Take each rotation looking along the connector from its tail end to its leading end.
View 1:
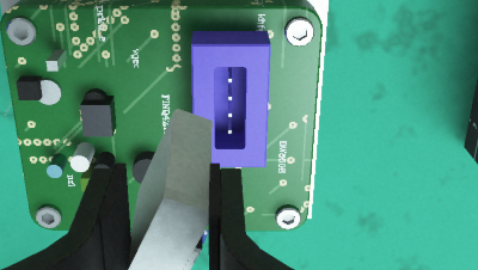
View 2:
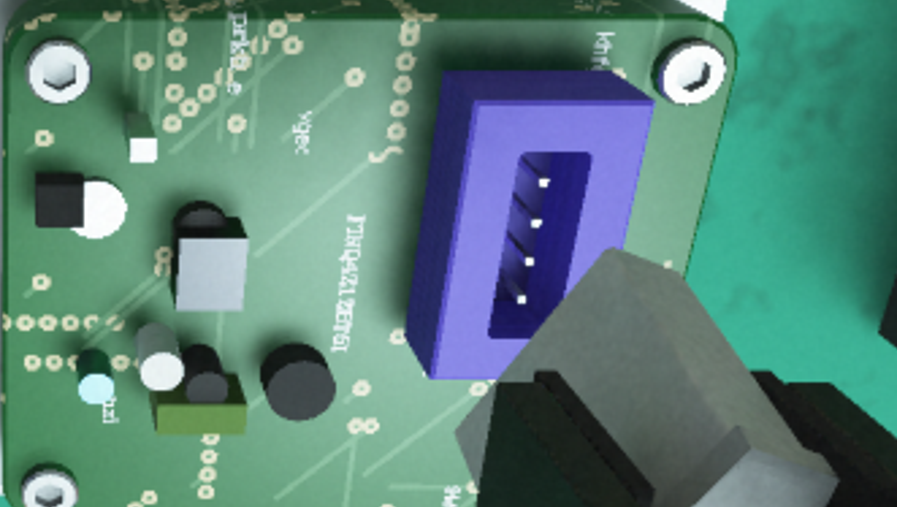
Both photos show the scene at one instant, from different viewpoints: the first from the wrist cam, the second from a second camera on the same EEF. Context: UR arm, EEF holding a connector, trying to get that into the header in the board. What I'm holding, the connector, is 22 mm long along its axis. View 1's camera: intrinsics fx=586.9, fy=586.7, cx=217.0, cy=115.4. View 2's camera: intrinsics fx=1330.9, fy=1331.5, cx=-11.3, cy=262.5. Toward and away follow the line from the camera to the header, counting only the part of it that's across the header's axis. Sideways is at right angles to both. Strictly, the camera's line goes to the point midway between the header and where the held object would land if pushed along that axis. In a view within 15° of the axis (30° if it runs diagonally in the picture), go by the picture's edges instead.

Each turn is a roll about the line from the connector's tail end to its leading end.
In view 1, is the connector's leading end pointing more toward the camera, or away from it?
away
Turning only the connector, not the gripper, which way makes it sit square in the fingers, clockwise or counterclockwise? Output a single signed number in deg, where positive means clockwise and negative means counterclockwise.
-22
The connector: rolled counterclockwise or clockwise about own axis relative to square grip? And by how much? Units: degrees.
clockwise, 22°
